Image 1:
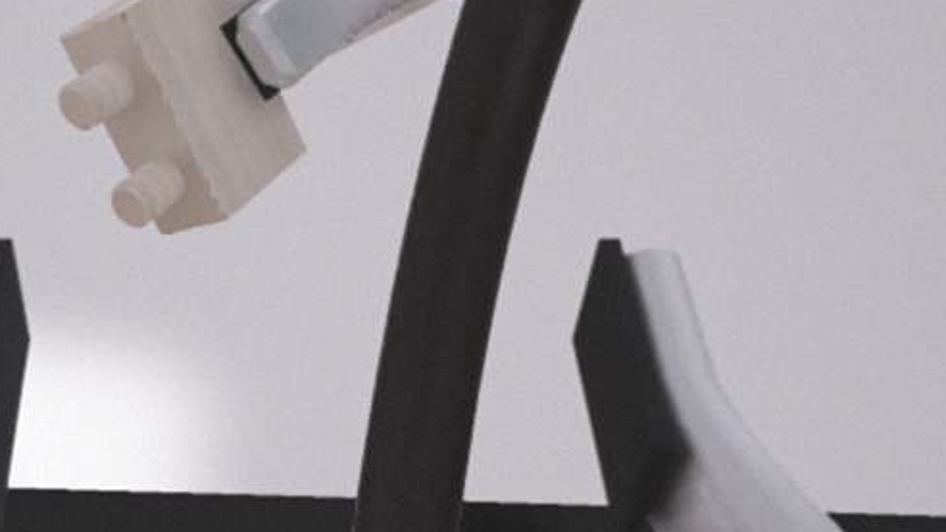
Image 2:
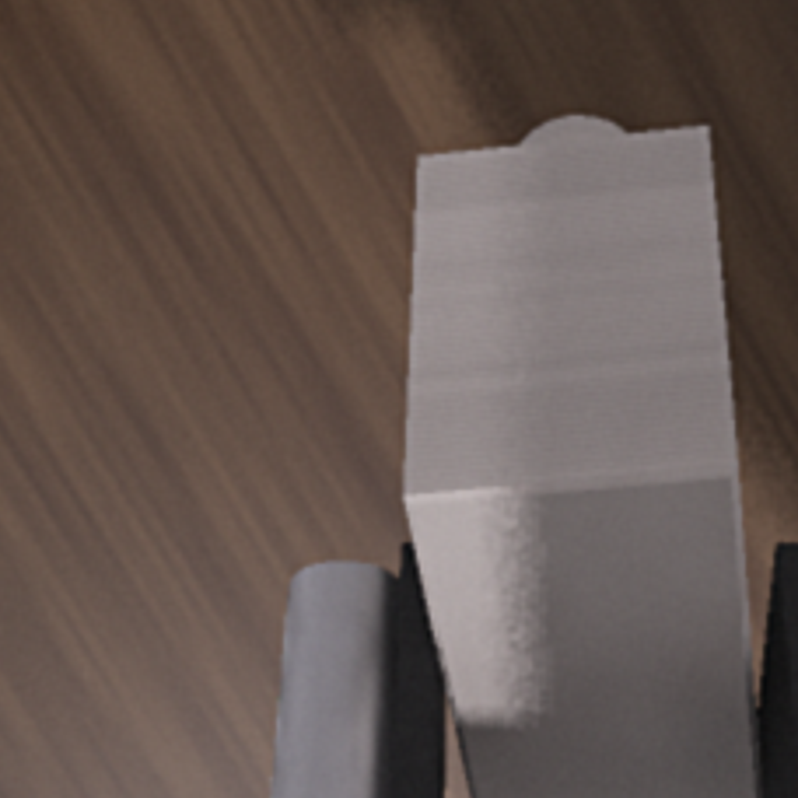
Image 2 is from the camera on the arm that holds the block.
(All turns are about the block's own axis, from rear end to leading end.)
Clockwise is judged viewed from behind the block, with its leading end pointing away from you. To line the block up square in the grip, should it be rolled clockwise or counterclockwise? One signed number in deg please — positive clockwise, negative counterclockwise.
7
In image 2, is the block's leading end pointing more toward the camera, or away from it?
away
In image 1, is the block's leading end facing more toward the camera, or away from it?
toward
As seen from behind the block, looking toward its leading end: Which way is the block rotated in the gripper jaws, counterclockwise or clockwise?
counterclockwise
